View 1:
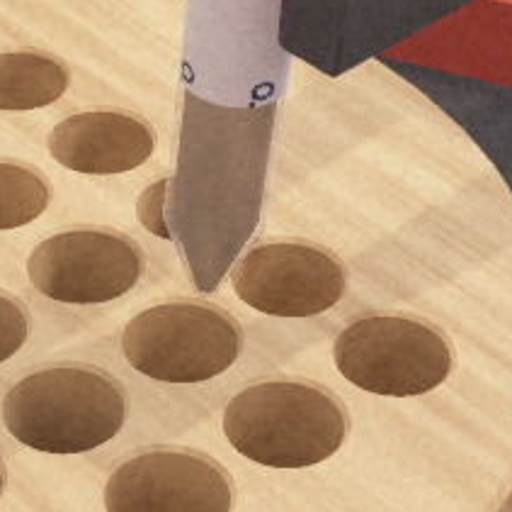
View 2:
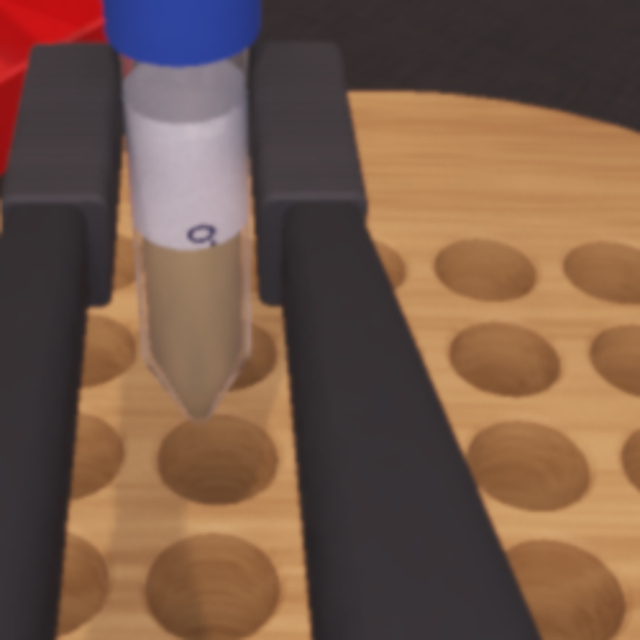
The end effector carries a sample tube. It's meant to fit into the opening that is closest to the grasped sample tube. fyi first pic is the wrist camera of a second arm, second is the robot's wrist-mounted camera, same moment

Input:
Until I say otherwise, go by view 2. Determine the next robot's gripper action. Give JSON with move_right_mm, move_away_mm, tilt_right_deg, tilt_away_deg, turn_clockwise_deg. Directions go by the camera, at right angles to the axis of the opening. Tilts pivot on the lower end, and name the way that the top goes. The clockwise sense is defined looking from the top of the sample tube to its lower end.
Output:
{"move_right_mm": 2.7, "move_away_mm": 2.1, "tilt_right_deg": 1, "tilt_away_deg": 3, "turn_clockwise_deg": 0}
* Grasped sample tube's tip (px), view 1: [205, 289]
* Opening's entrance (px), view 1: [179, 338]
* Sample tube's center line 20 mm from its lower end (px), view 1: [220, 177]
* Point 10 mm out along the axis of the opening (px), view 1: [182, 286]
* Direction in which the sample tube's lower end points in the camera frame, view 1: [-0.10, 0.70, 0.70]
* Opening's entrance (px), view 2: [217, 454]
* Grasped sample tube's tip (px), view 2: [198, 413]
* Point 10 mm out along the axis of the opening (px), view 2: [218, 403]
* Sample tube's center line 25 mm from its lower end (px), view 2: [193, 279]
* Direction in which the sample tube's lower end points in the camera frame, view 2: [0.01, 0.81, 0.58]
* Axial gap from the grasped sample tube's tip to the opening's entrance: 10.0 mm
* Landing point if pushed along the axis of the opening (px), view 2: [199, 464]
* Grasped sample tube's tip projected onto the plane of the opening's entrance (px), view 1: [202, 341]

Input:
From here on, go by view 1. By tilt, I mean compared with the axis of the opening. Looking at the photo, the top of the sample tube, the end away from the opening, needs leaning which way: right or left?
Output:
left

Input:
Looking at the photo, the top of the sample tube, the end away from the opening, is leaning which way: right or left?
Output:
right
